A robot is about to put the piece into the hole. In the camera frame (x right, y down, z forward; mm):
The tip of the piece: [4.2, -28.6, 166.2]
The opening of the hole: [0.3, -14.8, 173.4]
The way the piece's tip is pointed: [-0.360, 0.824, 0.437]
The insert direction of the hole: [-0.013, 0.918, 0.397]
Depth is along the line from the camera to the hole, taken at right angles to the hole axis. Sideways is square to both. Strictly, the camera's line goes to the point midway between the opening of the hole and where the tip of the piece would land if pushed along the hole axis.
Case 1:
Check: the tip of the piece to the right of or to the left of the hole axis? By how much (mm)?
right, 3.7 mm
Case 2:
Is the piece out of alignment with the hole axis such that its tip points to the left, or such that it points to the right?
left
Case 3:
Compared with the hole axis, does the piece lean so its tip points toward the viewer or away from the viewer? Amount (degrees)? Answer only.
away, 4°
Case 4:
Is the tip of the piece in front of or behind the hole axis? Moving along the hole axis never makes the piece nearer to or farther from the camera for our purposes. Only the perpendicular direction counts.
in front
